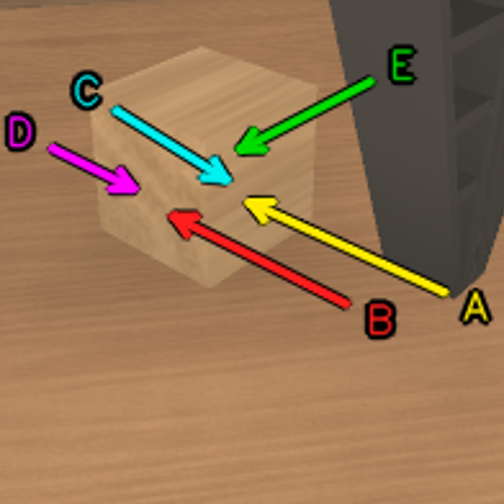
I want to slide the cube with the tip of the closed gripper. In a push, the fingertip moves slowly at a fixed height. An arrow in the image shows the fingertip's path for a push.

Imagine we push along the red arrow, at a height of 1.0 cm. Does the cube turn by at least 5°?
Yes
